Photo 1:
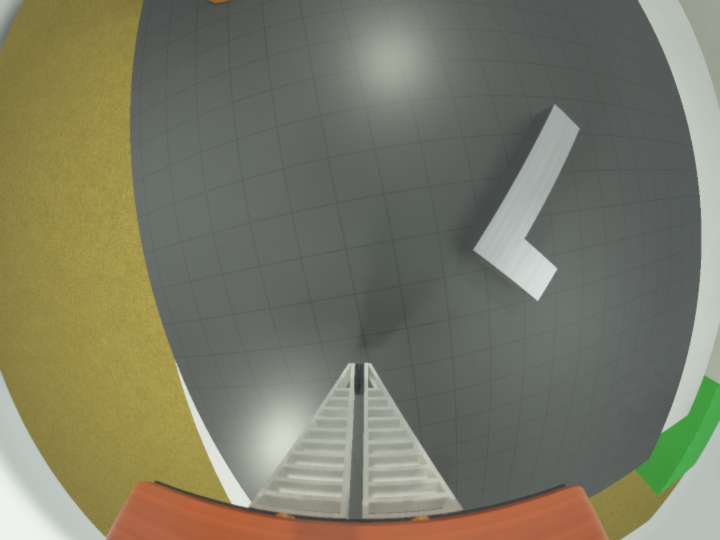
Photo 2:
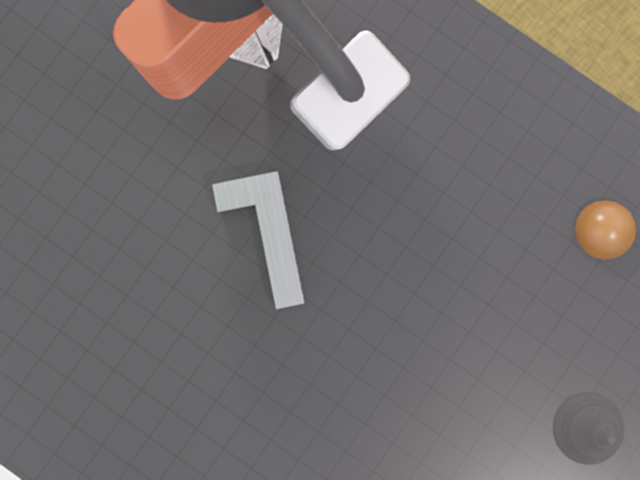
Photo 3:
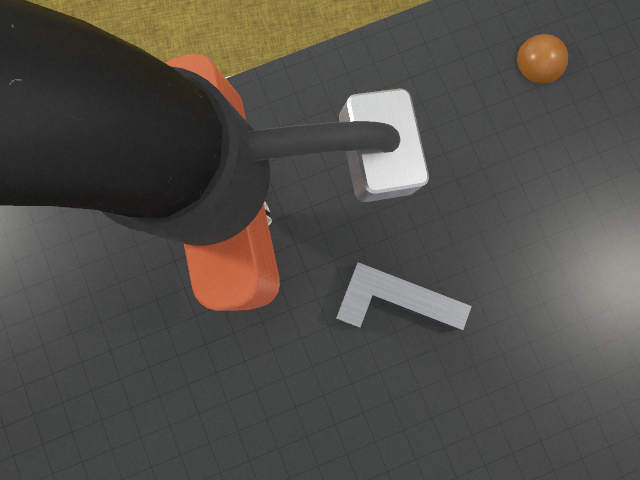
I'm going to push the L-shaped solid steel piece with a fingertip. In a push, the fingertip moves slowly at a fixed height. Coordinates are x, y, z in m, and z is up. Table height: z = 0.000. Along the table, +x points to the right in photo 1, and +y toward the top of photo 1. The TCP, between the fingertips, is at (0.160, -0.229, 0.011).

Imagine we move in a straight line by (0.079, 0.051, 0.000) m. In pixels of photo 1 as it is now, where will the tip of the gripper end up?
(522, 266)

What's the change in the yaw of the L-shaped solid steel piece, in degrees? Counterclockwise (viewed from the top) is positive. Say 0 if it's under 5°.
14
